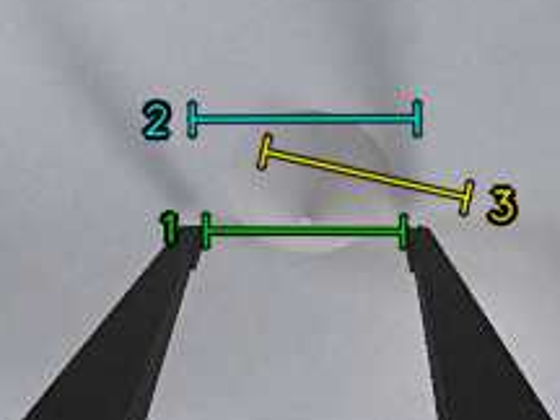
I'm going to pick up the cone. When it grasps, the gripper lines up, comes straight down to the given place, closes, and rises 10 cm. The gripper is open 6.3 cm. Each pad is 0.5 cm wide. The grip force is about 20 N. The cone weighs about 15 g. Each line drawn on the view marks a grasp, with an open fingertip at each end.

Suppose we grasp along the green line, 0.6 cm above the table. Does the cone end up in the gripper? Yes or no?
No
